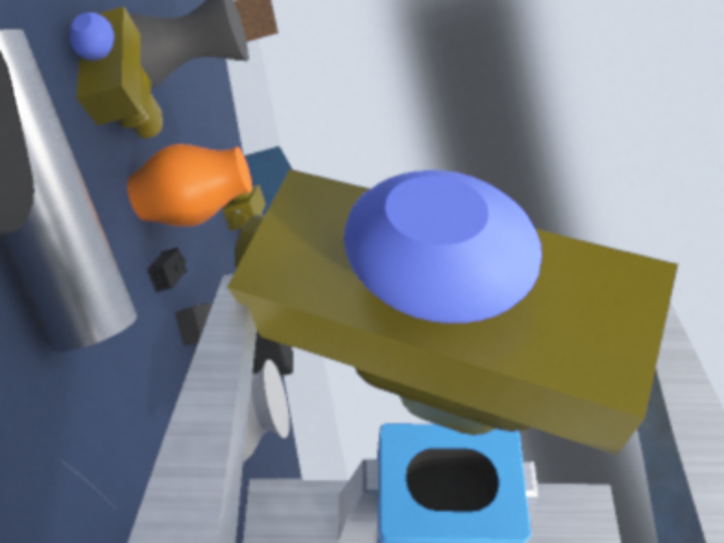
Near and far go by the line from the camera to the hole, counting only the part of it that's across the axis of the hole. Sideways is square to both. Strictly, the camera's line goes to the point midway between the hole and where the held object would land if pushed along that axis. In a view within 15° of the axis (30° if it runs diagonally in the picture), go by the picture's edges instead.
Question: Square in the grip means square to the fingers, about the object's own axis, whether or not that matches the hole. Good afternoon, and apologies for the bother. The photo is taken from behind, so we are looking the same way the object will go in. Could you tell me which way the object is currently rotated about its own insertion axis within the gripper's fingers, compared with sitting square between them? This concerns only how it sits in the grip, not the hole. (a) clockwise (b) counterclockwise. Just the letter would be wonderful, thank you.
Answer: a
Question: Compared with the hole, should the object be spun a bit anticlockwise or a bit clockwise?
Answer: anticlockwise
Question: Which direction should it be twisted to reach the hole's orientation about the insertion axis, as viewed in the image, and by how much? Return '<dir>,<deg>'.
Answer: counterclockwise,21.6
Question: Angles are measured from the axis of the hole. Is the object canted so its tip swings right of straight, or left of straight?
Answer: Right
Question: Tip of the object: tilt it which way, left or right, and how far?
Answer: 6.8° to the left
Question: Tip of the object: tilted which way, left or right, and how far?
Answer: 6.8° to the right
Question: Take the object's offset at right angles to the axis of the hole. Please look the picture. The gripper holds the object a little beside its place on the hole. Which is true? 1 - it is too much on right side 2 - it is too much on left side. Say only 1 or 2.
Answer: 2
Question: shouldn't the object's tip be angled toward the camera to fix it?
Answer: yes
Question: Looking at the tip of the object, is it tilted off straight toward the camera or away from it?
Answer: Away
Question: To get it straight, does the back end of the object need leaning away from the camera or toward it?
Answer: Away from the camera
